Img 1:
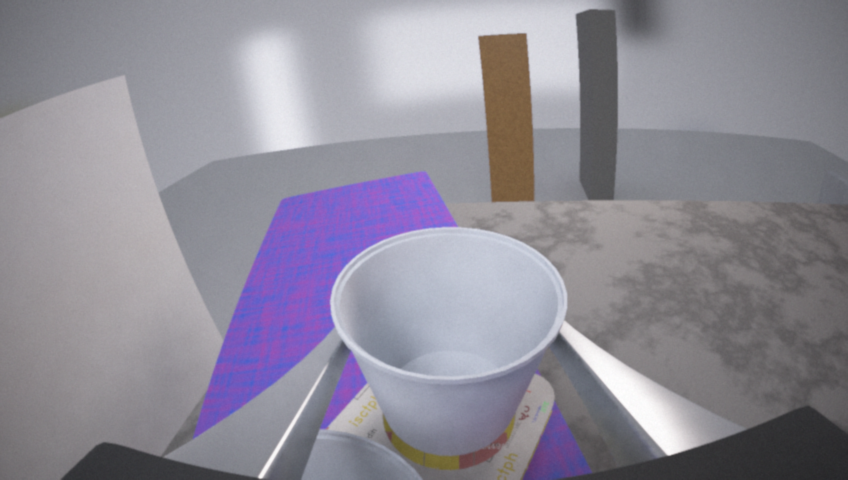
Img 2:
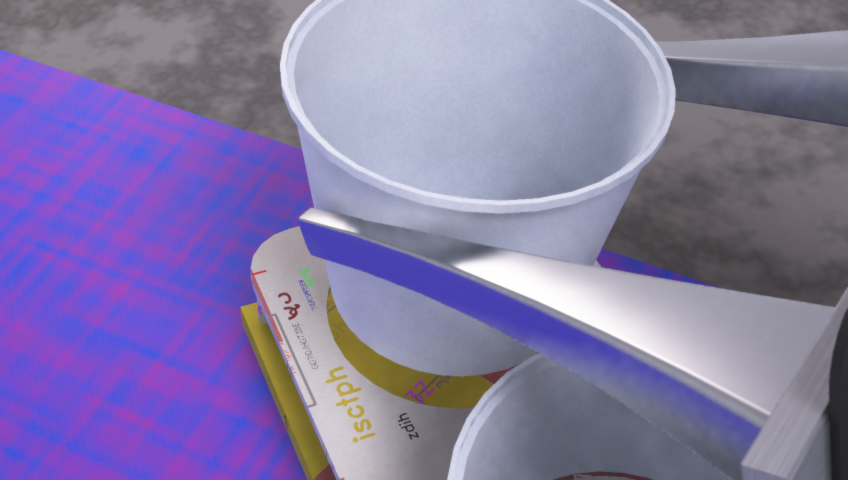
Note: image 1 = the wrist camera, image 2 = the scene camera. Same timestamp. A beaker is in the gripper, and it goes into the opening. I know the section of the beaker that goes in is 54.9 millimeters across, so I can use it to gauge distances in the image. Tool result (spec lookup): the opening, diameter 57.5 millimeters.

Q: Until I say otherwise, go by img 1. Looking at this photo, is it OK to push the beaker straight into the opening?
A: Yes. It's lined up and straight, so guide it straight in.
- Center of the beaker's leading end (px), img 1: (449, 398)
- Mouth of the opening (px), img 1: (449, 411)
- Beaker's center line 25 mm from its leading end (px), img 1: (449, 359)
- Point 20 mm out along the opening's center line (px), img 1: (449, 384)
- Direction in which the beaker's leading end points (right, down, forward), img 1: [0.05, 0.85, 0.52]
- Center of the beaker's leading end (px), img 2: (451, 278)
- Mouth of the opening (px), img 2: (450, 306)
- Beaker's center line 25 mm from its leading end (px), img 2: (461, 200)
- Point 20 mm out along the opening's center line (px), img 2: (458, 247)
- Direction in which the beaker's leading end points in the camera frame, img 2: [-0.06, 0.69, 0.72]
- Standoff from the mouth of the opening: 9.1 mm
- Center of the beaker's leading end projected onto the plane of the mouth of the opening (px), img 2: (447, 305)
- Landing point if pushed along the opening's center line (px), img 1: (449, 410)

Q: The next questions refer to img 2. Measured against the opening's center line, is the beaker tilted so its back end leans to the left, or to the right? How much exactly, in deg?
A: 0°

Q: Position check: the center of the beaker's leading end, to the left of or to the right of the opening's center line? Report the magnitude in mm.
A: 0.6 mm left
